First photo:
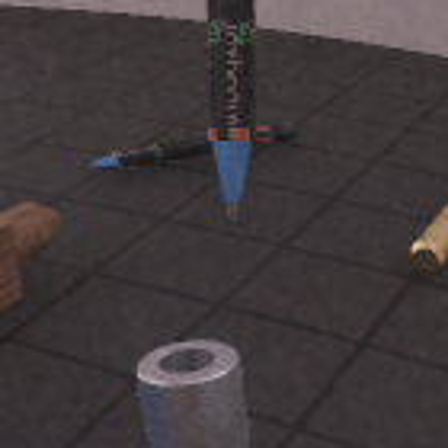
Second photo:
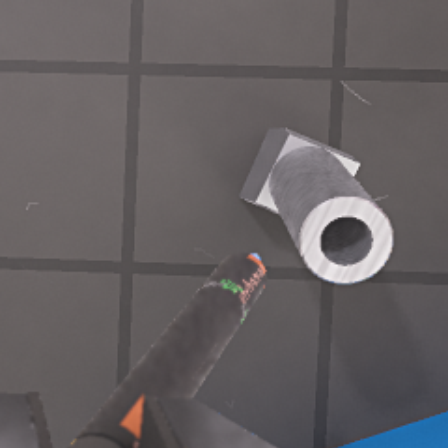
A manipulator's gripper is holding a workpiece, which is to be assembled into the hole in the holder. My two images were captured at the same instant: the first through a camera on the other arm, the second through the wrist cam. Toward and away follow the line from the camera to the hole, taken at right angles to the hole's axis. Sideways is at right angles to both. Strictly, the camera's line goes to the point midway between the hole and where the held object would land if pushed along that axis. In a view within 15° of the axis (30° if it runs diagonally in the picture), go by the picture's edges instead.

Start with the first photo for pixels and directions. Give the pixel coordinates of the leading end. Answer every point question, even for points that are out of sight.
(232,221)
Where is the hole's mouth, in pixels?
(186,360)
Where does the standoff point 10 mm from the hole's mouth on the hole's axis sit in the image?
(178,306)
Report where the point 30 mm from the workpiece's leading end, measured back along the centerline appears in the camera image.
(231,54)
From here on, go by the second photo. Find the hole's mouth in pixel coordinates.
(346,241)
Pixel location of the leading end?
(257,255)
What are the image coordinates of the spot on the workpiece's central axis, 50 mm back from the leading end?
(195,339)
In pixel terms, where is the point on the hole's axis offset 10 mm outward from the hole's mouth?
(355,255)
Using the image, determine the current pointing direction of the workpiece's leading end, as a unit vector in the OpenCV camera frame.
[0.42, -0.22, 0.88]
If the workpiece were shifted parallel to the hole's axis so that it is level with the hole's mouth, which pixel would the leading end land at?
(247,229)
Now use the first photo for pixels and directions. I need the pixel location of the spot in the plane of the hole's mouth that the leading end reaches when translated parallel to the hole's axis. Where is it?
(245,319)
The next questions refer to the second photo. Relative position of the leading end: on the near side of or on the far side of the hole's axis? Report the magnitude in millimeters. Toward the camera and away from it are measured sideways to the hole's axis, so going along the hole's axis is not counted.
Near side, 11.0 mm
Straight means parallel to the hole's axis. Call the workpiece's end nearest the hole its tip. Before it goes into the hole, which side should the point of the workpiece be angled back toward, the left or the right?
It should be angled back toward the left.
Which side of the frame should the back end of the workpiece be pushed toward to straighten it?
Right
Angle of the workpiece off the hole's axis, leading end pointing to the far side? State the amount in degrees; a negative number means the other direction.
9
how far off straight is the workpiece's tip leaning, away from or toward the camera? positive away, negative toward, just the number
+9°
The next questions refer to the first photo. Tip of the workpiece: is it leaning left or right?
Left.
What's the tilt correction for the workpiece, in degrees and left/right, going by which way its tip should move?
9° right
